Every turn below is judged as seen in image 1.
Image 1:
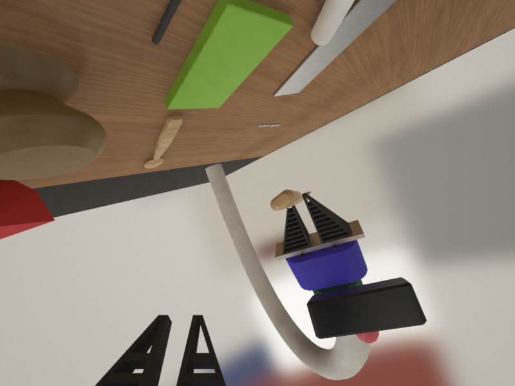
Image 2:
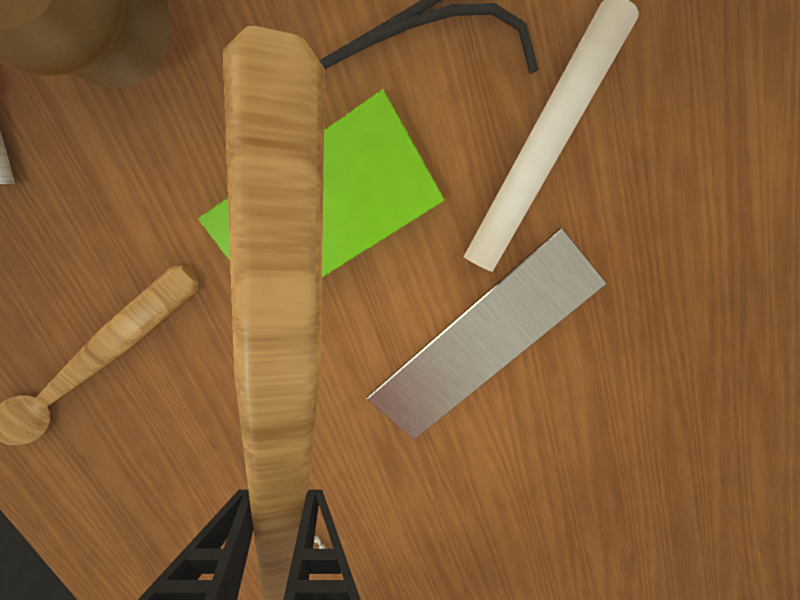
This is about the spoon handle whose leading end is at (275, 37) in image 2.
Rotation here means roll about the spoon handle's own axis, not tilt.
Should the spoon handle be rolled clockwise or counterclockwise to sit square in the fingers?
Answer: clockwise
